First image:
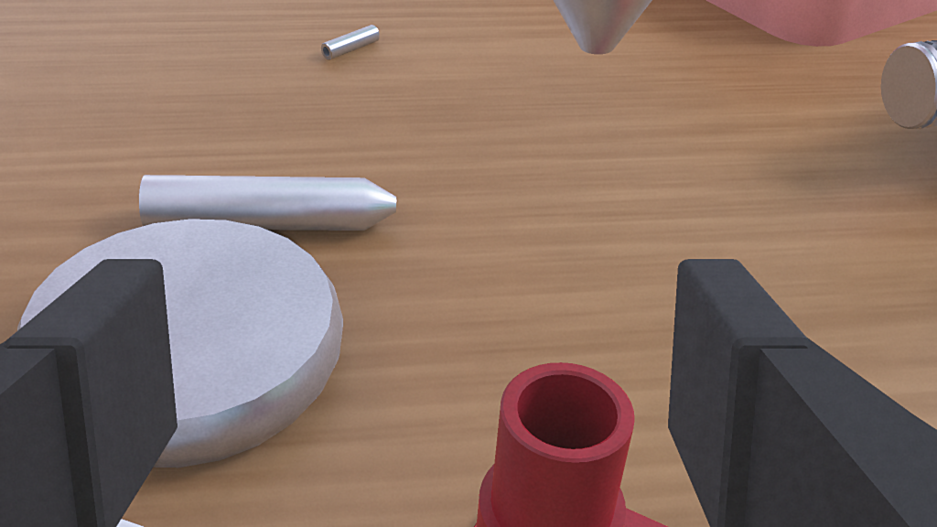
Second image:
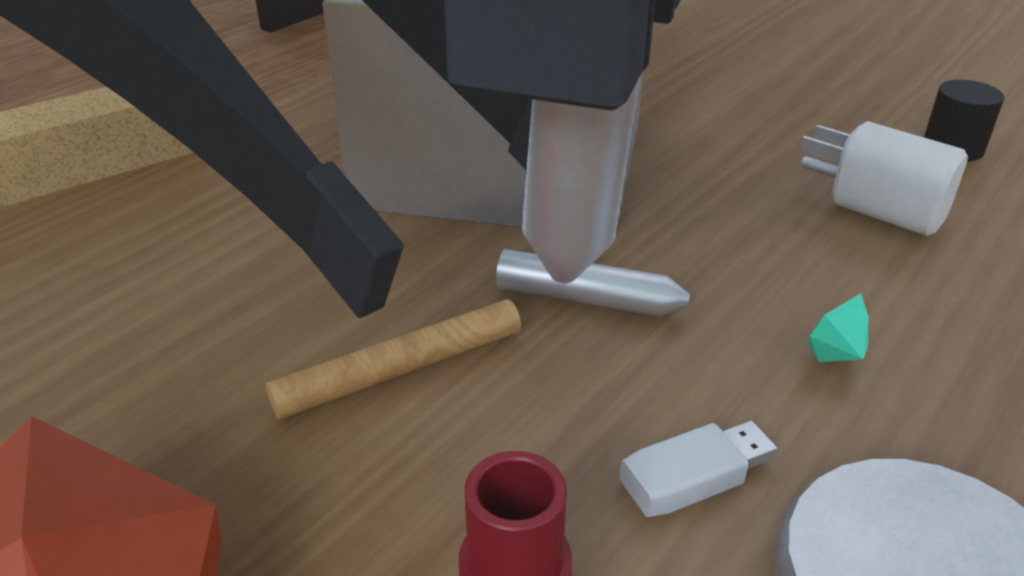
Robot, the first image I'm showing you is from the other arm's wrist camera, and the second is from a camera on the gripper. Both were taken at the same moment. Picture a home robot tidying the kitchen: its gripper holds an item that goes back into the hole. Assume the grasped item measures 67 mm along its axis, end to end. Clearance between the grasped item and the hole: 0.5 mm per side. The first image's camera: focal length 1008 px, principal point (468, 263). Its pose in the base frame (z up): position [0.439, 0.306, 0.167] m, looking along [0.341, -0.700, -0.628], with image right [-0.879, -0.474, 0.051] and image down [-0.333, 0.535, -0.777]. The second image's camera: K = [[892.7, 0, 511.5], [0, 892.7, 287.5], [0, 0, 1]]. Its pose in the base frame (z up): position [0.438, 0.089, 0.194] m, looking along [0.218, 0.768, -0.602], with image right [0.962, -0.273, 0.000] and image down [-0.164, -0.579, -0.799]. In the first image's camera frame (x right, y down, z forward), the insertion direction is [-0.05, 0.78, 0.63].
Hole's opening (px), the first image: (567, 408)
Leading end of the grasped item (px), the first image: (596, 47)
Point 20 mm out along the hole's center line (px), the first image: (583, 310)
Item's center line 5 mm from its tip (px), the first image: (599, 8)
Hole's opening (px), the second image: (515, 487)
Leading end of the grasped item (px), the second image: (563, 275)
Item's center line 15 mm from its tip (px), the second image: (573, 193)
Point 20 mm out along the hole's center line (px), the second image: (515, 416)
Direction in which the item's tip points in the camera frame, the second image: [-0.06, 0.80, 0.59]
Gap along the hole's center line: 5.61 cm
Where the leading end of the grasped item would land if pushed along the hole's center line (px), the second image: (553, 506)
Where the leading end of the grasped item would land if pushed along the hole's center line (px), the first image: (550, 368)
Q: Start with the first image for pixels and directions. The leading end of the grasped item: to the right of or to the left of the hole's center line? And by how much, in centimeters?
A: 0.35 cm left
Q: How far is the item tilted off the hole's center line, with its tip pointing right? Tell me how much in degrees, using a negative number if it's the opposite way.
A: 3
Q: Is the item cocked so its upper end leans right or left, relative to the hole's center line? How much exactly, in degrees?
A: 3 deg left
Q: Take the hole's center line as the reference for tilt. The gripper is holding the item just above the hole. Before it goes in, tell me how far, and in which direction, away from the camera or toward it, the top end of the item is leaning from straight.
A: 2 degrees, away from the camera
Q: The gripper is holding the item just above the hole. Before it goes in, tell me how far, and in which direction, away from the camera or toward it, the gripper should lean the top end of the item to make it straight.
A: 2 degrees, toward the camera
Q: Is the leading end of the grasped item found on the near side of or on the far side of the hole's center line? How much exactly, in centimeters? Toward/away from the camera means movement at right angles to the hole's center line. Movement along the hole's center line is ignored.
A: 0.80 cm to the far side
